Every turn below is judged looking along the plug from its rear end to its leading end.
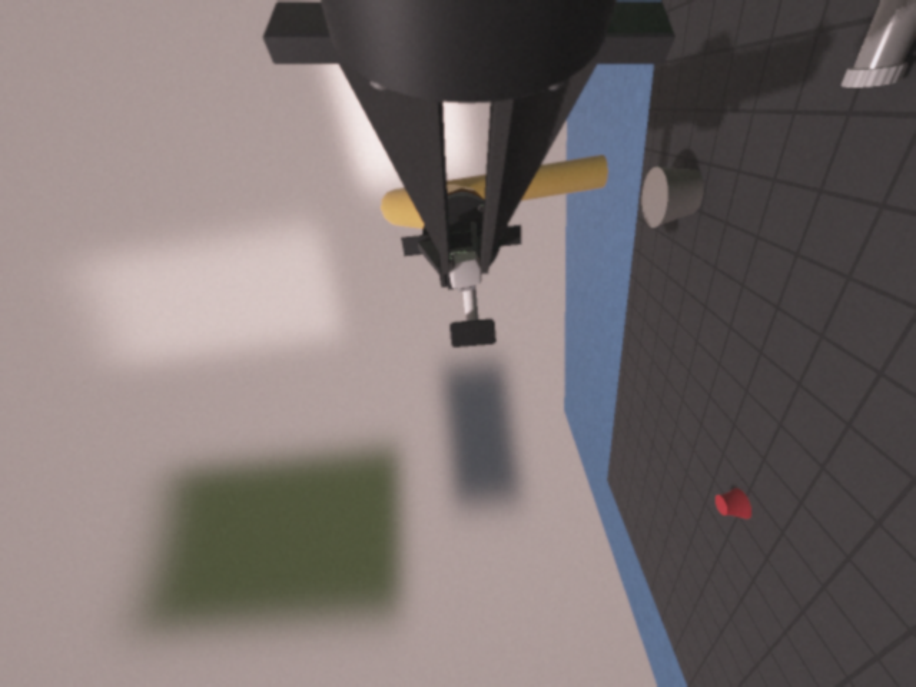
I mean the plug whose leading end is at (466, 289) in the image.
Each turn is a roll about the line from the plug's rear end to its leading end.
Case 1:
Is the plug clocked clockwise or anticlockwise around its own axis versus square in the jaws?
anticlockwise
